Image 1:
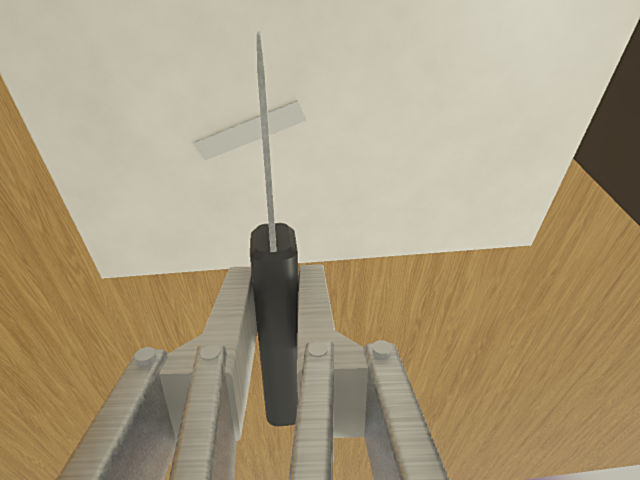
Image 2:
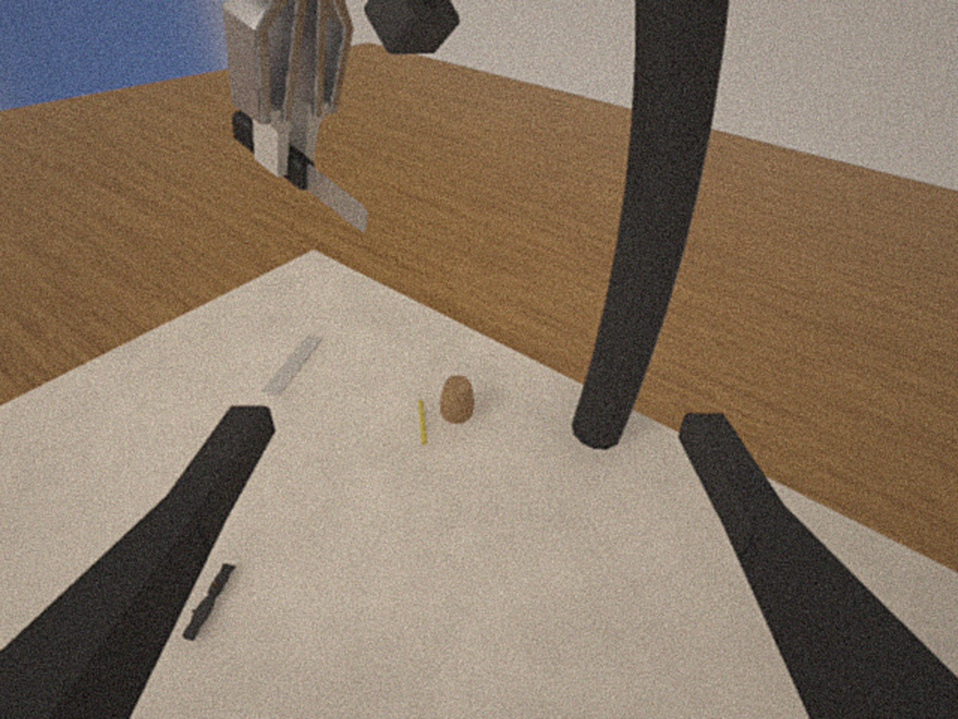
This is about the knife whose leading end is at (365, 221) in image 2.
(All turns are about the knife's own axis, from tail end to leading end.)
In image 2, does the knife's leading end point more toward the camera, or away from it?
Toward
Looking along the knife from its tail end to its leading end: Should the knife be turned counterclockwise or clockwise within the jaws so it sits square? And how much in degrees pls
5 degrees counterclockwise
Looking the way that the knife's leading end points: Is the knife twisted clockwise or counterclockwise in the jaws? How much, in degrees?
5 degrees clockwise
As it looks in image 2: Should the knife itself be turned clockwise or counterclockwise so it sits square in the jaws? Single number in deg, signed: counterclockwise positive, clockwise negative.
-5
